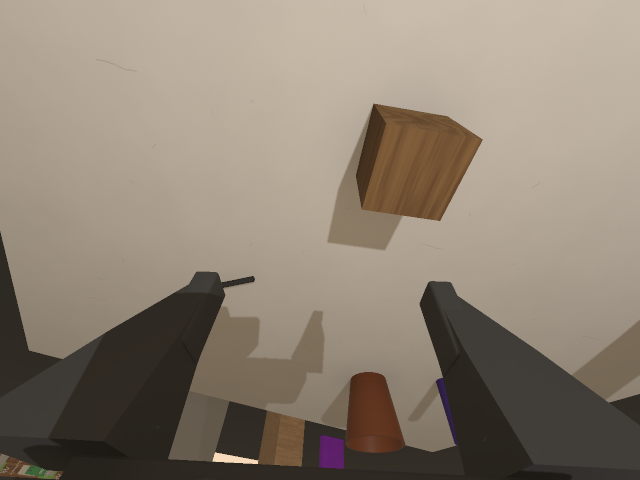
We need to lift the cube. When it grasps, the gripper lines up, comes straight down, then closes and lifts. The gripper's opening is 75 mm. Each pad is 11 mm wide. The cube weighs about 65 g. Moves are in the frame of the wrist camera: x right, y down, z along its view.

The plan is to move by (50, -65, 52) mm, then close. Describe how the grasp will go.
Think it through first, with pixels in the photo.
Open fingertips: (342, 155) and (473, 160)
Their height above the table: 30 mm
Way in: clear.
The fingers overlap it by 18 mm from their tips.
Width at the pads: 48 mm
Once gripped, the pads press on it about 5° from head-on.
Weight: about 65 g
Center of mass: (406, 161), 4 mm horizontally from the middle of where it's gripped
The pads can hold that.
Answer: It's held firmly, and lifts cleanly.
